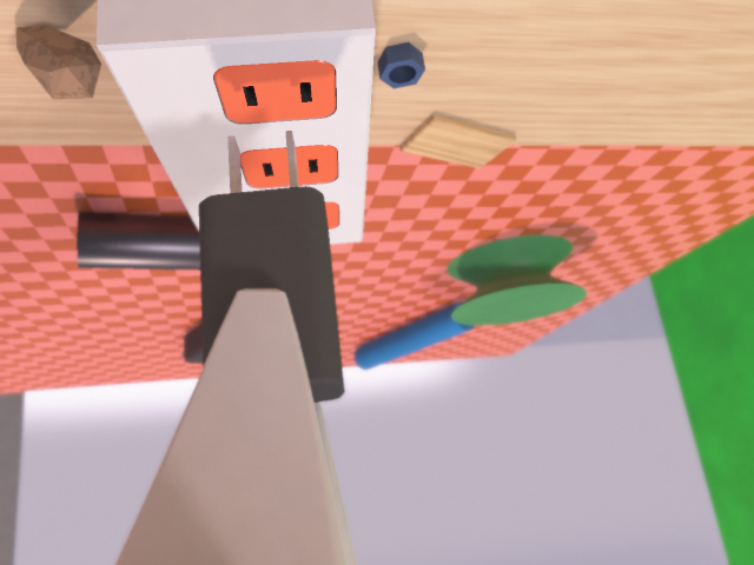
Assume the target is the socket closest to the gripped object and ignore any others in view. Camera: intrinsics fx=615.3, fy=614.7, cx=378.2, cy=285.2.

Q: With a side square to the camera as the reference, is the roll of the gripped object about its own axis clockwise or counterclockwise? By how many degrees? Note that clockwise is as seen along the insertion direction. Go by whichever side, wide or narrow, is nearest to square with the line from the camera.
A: 7° counterclockwise
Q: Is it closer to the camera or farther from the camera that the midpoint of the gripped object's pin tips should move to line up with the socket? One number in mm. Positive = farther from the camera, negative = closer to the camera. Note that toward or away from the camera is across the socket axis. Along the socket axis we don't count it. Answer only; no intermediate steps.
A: -1.5
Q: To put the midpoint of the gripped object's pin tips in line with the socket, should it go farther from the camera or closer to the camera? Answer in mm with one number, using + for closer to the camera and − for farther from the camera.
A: 1.5
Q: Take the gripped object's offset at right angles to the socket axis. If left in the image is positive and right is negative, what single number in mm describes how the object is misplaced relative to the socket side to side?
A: +4.4 mm
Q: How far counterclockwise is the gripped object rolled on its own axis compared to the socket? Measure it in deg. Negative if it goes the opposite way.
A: 2
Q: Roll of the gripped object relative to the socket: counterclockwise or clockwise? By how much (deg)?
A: 2° counterclockwise
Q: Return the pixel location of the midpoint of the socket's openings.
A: (278, 94)
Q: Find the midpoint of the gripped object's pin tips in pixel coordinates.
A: (262, 140)
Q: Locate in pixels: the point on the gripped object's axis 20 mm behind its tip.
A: (267, 220)
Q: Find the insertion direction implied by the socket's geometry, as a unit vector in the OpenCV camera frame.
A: [-0.12, -0.94, 0.32]
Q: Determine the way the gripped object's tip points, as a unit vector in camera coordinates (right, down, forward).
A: [-0.12, -0.94, 0.32]
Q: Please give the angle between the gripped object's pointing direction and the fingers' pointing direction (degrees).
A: 8
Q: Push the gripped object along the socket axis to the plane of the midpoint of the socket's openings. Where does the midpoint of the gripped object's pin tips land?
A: (259, 98)
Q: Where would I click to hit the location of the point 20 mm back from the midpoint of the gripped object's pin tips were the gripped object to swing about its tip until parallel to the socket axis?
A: (267, 220)
